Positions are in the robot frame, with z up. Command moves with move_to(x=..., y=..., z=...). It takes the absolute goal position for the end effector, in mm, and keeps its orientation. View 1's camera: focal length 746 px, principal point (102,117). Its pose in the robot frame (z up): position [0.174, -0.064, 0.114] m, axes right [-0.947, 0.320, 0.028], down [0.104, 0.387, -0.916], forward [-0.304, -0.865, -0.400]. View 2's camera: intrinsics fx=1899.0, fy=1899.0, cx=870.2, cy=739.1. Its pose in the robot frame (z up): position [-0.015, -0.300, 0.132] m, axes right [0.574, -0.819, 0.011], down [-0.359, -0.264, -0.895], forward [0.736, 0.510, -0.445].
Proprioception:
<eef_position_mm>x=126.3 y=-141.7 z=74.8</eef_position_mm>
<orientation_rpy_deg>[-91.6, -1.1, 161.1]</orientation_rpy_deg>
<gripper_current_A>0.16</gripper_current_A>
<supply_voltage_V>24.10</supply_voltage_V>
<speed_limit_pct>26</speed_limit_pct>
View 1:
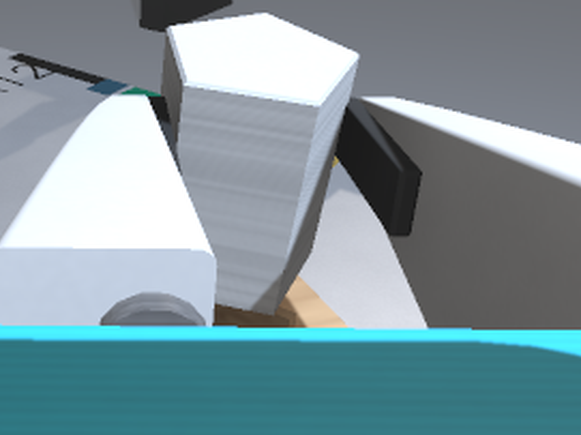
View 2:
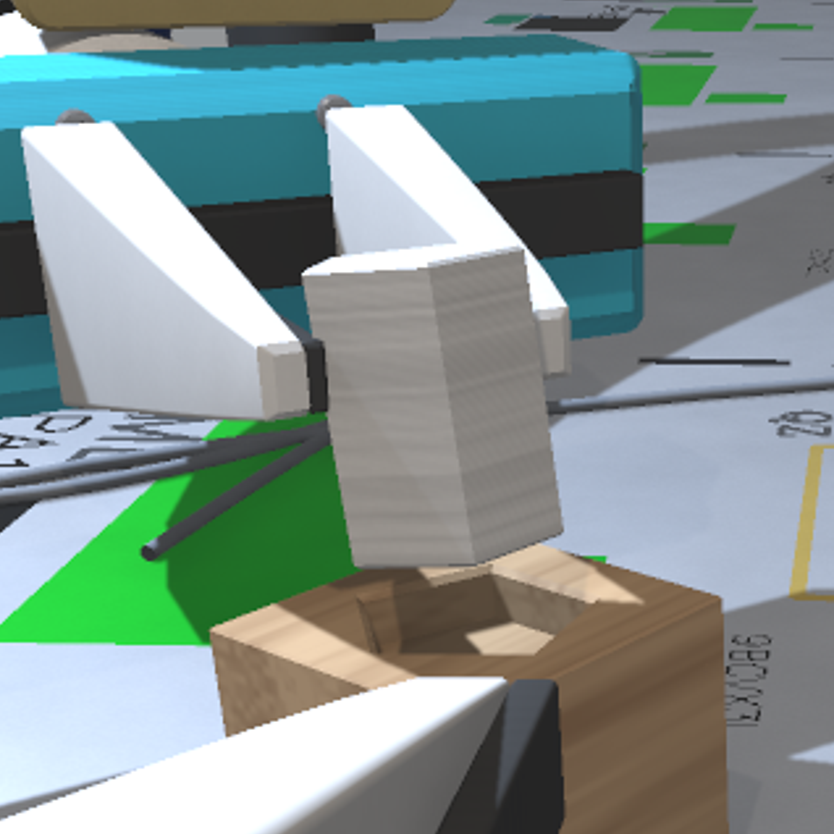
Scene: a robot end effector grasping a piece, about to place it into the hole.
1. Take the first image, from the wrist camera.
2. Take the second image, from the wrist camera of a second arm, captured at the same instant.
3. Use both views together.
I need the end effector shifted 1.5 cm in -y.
move_to(x=126.3, y=-156.7, z=74.8)
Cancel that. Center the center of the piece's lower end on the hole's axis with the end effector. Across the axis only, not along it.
move_to(x=130.8, y=-138.5, z=74.8)
